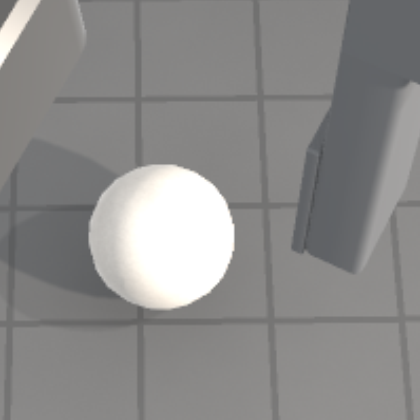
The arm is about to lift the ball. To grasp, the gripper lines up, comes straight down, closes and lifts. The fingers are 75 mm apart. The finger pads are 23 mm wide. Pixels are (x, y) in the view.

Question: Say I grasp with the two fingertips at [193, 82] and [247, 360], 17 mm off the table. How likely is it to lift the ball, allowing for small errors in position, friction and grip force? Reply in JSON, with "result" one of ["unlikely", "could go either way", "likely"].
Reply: {"result": "could go either way"}
